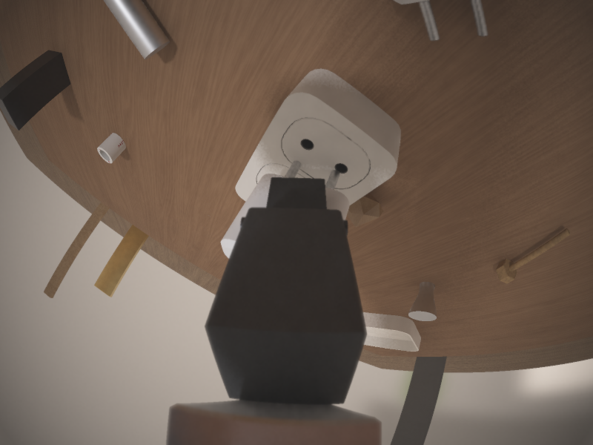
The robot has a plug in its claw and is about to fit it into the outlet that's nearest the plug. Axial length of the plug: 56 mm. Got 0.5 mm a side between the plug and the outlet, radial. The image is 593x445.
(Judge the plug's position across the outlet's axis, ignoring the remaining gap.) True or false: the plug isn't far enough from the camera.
False

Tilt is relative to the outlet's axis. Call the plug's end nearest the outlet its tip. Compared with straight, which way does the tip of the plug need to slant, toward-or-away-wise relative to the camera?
Toward the camera

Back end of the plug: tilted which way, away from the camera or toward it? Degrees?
Toward the camera, 3.1°

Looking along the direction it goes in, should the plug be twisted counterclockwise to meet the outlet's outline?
No.

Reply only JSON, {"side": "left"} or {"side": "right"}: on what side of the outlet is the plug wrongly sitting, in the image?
{"side": "left"}
